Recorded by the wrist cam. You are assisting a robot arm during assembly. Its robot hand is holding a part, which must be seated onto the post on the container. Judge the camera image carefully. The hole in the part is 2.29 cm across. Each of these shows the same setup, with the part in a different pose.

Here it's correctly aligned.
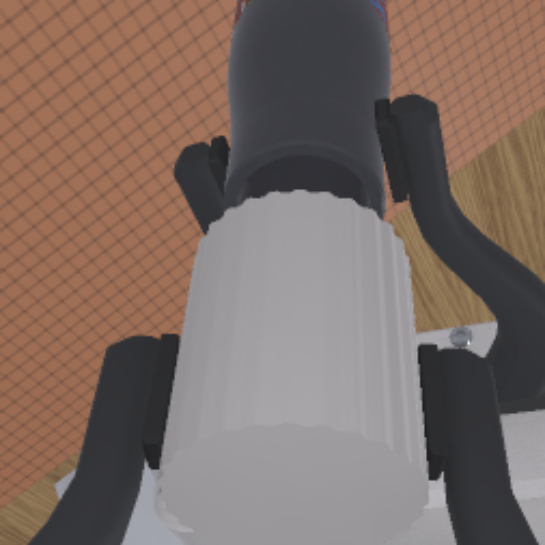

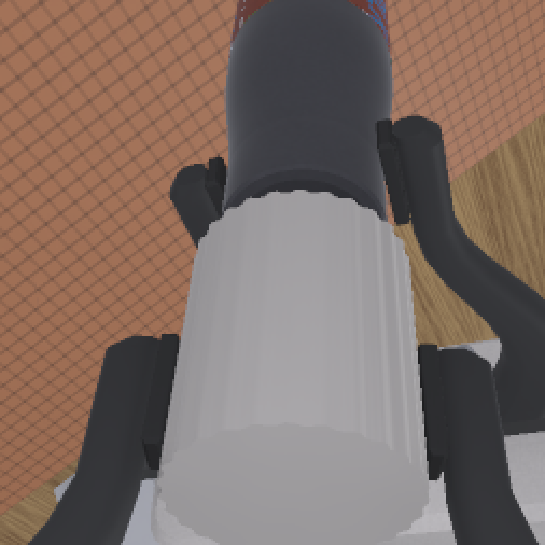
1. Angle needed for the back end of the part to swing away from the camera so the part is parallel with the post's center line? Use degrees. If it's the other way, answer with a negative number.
-0.2
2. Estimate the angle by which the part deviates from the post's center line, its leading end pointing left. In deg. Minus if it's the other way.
0.0
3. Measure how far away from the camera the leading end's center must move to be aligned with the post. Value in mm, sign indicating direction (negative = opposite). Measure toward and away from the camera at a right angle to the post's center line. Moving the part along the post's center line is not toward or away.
0
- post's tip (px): [303, 235]
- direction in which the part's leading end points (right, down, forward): [0.03, -0.78, 0.63]
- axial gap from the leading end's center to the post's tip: 8 mm

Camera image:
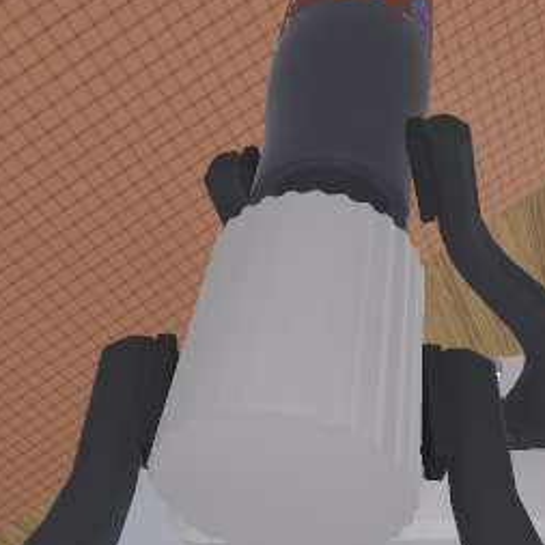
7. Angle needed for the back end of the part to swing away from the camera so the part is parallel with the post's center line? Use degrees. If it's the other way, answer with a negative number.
0.4
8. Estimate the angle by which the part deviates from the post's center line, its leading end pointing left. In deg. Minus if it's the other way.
-0.1
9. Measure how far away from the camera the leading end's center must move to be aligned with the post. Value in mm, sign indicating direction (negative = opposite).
0
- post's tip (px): [327, 223]
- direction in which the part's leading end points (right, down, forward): [0.13, -0.75, 0.65]
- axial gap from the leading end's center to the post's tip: 11 mm

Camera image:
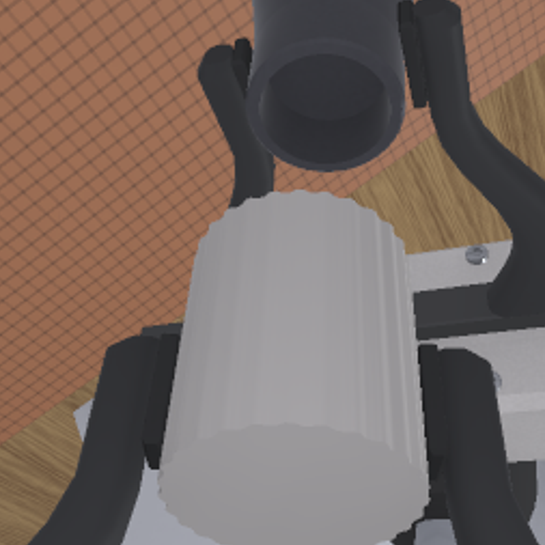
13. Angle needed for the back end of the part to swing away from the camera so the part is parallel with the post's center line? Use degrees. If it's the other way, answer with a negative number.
4.8
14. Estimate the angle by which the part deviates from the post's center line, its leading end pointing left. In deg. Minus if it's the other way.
1.6
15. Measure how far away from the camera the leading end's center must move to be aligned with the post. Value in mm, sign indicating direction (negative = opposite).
-5
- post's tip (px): [324, 112]
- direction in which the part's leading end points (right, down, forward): [0.03, -0.78, 0.63]
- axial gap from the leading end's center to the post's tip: 25 mm

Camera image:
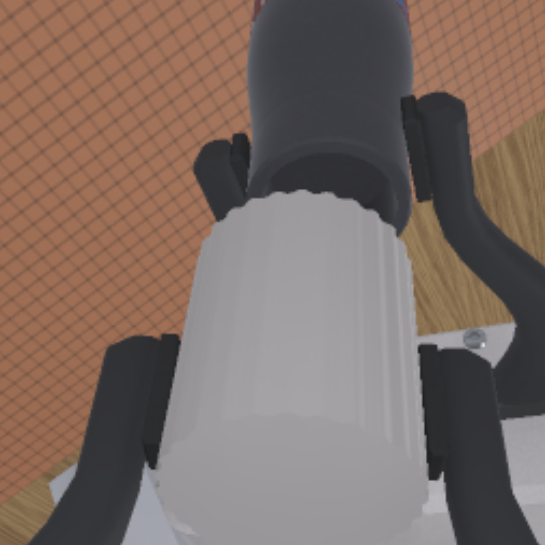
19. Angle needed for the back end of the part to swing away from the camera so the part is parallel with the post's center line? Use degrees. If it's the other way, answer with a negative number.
2.2
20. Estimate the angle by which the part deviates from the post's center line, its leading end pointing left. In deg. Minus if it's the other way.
-0.9
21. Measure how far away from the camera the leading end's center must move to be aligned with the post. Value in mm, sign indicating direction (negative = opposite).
-2
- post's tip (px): [328, 209]
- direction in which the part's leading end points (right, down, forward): [0.05, -0.75, 0.65]
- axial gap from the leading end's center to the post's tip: 11 mm

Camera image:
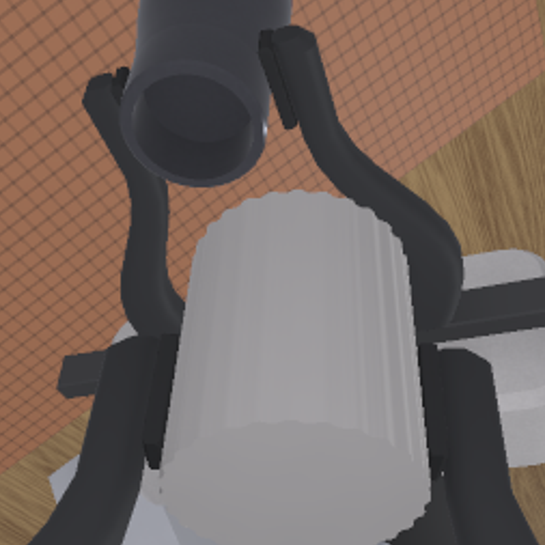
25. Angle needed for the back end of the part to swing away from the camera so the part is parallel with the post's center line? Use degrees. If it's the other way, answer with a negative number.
0.7
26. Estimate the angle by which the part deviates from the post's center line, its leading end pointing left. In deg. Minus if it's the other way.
0.6
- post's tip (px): [193, 130]
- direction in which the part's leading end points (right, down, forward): [0.02, -0.77, 0.63]
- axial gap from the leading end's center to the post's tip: 30 mm

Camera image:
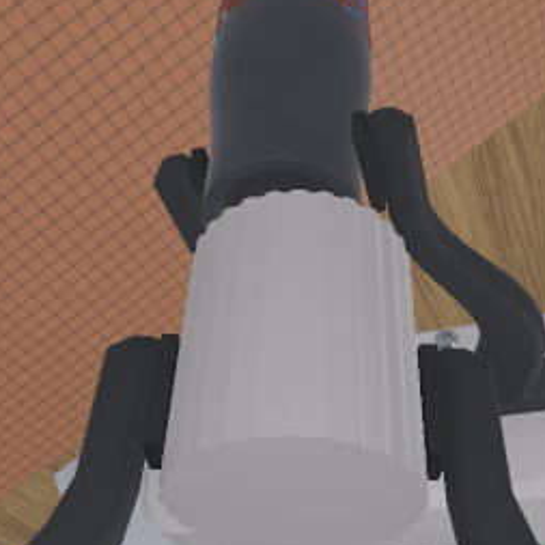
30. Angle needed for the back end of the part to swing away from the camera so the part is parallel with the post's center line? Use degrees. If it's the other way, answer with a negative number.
-1.9
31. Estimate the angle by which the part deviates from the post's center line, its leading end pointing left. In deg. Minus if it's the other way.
0.2
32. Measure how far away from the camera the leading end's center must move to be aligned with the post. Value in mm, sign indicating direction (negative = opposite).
3
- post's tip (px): [281, 223]
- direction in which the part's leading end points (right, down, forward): [0.03, -0.81, 0.59]
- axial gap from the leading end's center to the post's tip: 12 mm

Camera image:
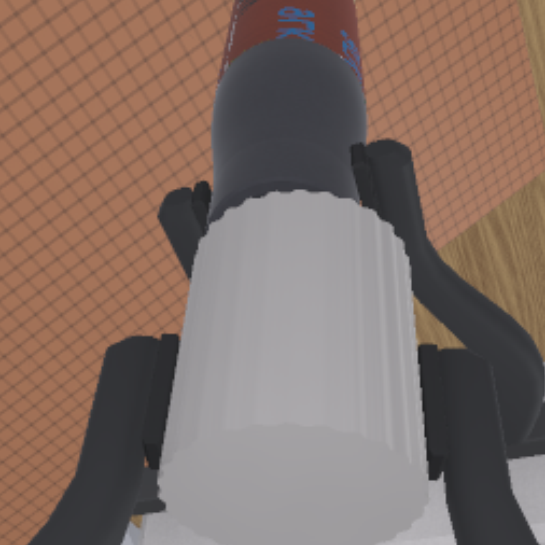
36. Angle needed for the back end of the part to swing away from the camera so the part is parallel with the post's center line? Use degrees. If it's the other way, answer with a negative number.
-6.5
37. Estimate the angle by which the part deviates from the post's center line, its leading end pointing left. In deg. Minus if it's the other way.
-0.7
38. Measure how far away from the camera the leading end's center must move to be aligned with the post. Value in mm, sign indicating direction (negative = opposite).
4
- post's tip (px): [283, 247]
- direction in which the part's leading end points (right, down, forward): [0.03, -0.78, 0.63]
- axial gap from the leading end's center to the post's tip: 11 mm
